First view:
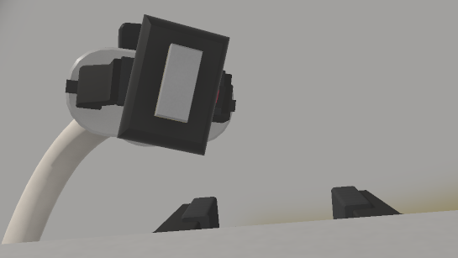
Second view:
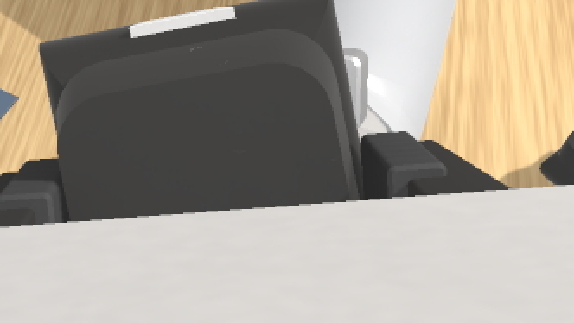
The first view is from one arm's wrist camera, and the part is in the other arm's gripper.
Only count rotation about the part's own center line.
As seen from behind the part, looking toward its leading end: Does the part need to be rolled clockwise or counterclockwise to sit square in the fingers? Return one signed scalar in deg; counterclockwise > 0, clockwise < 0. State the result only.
-6
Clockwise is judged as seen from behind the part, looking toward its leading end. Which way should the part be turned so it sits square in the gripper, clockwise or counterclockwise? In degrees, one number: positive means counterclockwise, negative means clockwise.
-6
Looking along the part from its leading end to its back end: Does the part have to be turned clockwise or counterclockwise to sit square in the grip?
Counterclockwise
